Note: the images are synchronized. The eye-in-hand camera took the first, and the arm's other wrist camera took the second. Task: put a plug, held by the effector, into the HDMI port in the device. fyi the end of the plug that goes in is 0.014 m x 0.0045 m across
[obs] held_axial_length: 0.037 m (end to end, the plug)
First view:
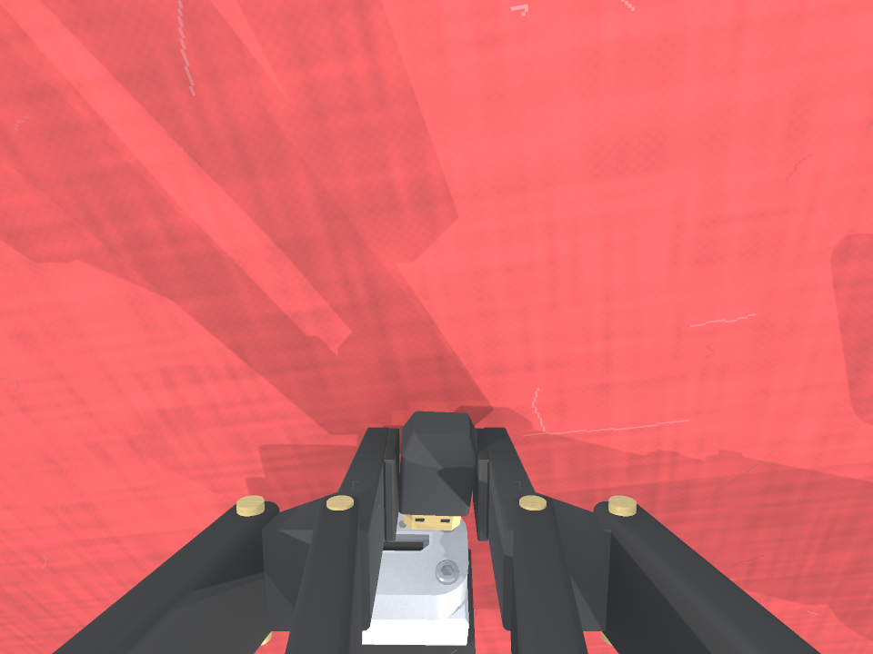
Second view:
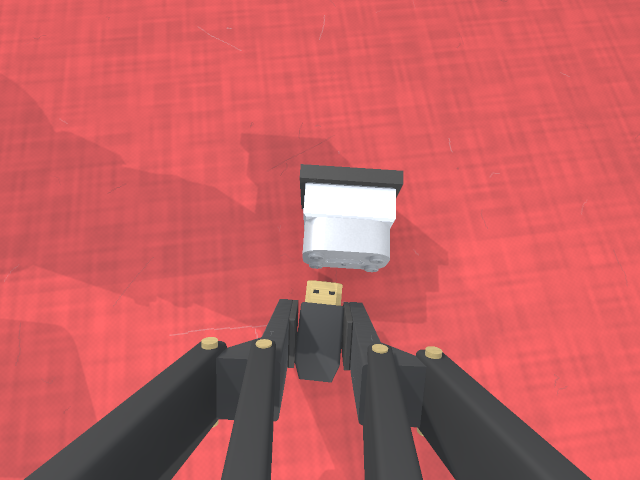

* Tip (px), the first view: (431, 522)
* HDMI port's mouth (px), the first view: (401, 542)
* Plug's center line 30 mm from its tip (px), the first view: (439, 443)
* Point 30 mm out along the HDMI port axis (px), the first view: (399, 470)
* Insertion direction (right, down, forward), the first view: [-0.02, 0.76, 0.65]
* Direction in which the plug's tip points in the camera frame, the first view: [-0.06, 0.77, 0.63]
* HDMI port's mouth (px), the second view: (344, 261)
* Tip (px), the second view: (324, 282)
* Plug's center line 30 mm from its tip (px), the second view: (317, 361)
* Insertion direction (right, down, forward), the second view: [0.06, -0.95, 0.31]
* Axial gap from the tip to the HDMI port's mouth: 9.2 mm
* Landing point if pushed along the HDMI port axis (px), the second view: (326, 260)
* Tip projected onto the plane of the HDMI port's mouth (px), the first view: (431, 542)
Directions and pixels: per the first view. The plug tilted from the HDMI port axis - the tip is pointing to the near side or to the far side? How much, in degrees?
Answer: Near side, 1 degree
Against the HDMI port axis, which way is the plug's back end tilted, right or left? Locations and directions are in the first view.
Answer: Right
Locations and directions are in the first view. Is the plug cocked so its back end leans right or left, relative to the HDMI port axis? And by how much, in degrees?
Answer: Right, 2 degrees
